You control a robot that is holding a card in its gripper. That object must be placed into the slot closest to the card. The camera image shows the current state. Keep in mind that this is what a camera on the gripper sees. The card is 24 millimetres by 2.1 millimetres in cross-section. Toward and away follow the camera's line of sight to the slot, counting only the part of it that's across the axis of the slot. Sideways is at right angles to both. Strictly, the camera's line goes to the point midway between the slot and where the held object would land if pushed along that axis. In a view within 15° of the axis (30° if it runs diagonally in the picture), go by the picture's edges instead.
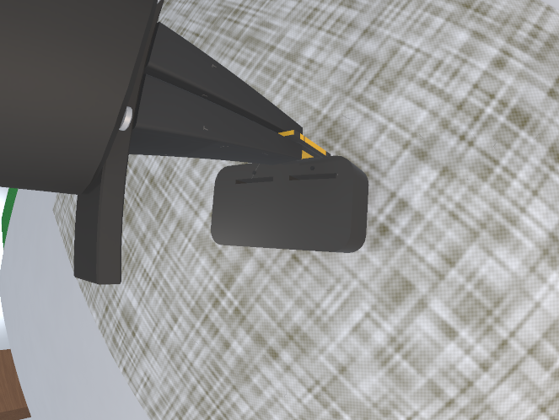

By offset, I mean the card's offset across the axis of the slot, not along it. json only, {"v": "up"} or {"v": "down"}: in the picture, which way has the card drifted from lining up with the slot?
{"v": "up"}

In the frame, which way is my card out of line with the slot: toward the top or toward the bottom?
top

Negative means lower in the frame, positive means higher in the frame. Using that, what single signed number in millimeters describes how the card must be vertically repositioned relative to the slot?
-5.7 mm

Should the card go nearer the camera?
Yes

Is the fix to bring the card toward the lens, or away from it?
Toward the lens, 3.6 mm.

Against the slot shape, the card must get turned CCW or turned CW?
CW

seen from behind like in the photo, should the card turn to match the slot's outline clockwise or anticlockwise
clockwise

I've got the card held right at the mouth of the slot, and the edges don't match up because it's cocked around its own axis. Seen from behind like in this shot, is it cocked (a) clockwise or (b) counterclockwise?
b
